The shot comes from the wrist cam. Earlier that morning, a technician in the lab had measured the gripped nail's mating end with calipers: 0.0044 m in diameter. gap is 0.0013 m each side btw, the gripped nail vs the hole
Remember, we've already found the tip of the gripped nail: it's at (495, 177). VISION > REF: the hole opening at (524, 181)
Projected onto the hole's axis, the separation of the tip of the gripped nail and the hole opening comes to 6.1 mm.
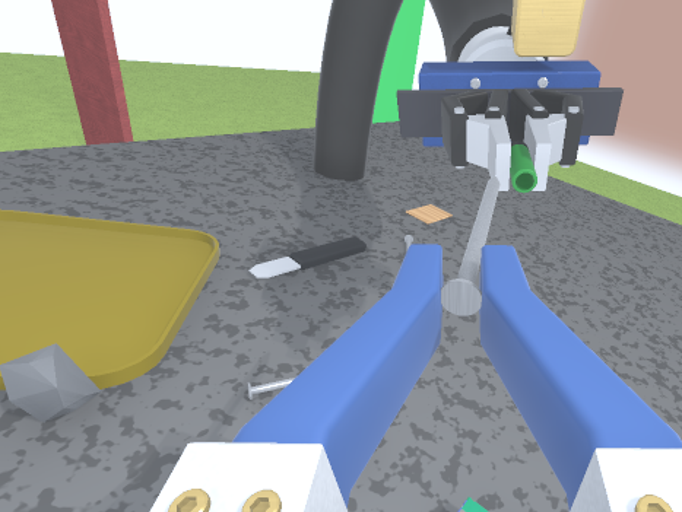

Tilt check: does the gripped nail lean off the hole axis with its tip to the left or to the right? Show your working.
Tip at (495, 177)
50 mm back along its center line: (474, 250)
If it were straight, that would be at (506, 258)
The difference has a component of 28.9 px to the left
At about 3.86 px/mm, that's 28.9 / 3.86 = 7.5 mm
Its rear end leans asin(7.5 / 50) = 9° that way, so its tip points to the right
So: right
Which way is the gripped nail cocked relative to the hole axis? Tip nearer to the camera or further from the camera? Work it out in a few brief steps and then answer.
Tip at (495, 177)
50 mm back along its center line: (474, 250)
If it were straight, that would be at (506, 258)
The difference has a component of 12.9 px nearer to the camera
At about 3.18 px/mm, that's 12.9 / 3.18 = 4.1 mm
Its rear end leans asin(4.1 / 50) = 5° that way, so its tip points further from the camera
So: further
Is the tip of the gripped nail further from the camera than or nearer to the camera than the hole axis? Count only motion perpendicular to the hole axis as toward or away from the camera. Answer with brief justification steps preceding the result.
Tip at (495, 177), hole at (524, 181)
Gap along the axis ≈ 6.1 mm
Pushed straight in, it lands at (494, 169)
Its miss has a component of 18.4 px nearer to the camera
Scale that way ≈ 2.53 px/mm
Offset = 18.4 / 2.53 = 7.3 mm
So: nearer
